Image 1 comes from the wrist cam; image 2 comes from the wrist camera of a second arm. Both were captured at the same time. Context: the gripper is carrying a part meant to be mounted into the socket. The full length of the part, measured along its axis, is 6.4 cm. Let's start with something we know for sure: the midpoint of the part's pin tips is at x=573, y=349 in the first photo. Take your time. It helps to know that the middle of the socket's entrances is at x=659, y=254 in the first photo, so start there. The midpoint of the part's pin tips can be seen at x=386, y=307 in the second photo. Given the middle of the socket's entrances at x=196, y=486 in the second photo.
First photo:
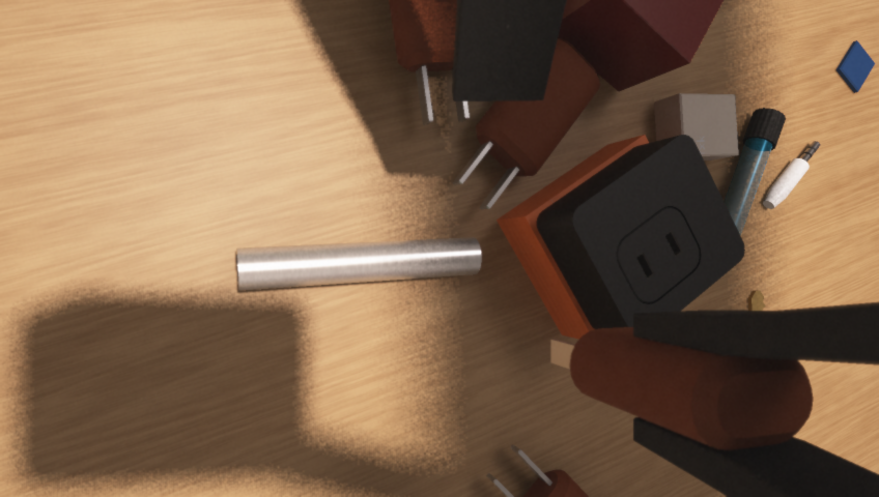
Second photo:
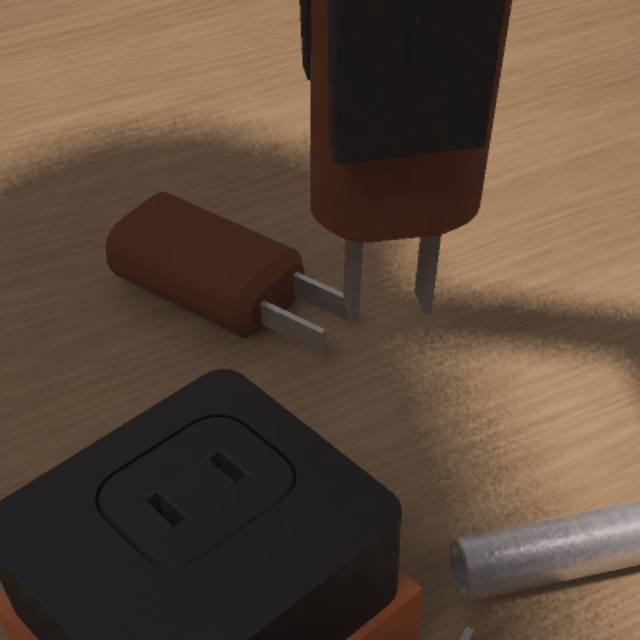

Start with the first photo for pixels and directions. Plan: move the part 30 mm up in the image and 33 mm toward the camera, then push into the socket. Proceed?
Not yet. That move goes the wrong way. Tilt the part's rear end 2° away from the camera, pivoting on its tip. Turn it 32° counterclockwise, as seen from its rear end. Move the part 30 mm up in the image and 33 mm away from the camera. Then push it straight in.
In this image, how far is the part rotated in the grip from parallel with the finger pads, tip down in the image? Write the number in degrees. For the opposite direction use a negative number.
1
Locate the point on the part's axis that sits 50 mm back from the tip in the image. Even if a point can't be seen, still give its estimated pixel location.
x=706, y=386
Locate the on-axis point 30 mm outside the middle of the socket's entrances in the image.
x=738, y=255
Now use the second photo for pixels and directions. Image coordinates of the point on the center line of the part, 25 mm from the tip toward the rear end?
x=397, y=180
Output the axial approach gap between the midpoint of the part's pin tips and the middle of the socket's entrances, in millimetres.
9 mm
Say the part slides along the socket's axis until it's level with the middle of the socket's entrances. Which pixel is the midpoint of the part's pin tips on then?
x=385, y=346
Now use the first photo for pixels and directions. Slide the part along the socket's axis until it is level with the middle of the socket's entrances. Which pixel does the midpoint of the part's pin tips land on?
x=556, y=344
